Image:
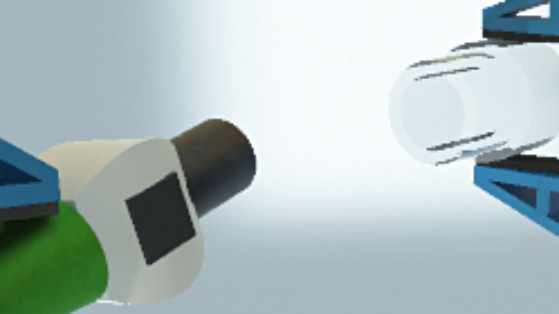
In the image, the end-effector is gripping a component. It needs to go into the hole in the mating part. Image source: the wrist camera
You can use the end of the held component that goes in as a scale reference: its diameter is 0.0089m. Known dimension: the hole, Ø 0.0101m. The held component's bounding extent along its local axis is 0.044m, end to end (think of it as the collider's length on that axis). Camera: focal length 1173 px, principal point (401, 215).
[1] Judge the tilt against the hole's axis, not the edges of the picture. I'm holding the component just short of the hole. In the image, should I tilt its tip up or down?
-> Down
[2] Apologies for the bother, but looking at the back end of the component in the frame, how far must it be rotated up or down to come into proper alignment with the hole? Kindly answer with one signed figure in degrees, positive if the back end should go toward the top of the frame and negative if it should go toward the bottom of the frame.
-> +13°
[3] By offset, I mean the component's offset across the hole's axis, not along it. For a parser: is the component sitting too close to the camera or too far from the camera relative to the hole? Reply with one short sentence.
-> It is too far from the camera.
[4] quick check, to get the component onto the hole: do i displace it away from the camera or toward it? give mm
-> toward the camera, 6.3 mm
